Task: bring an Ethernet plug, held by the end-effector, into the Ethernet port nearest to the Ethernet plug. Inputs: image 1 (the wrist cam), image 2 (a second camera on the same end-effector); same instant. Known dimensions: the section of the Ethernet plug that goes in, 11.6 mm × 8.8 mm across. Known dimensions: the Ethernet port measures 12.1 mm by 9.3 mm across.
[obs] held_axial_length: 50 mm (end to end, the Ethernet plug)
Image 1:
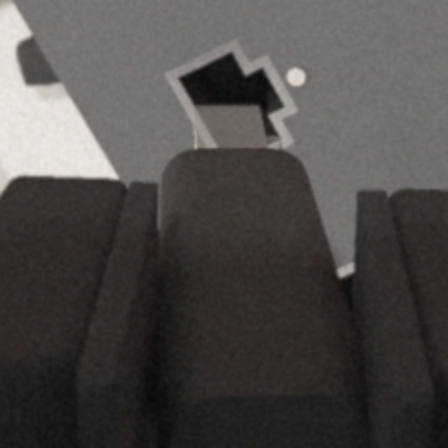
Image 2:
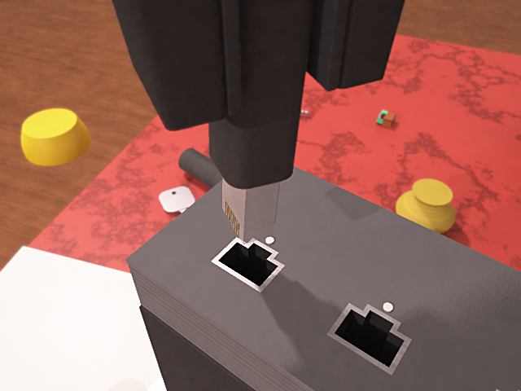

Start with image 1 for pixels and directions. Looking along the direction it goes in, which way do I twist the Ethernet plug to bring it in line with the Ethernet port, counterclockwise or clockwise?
Twist it 28.9° counterclockwise.
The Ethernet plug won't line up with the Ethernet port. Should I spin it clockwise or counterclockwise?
Spin it 28.9° counterclockwise.
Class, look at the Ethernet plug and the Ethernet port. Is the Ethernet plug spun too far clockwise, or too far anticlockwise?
clockwise
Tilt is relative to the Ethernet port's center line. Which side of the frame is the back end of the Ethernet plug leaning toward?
Right
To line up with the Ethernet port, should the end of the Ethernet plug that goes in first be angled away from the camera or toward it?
toward
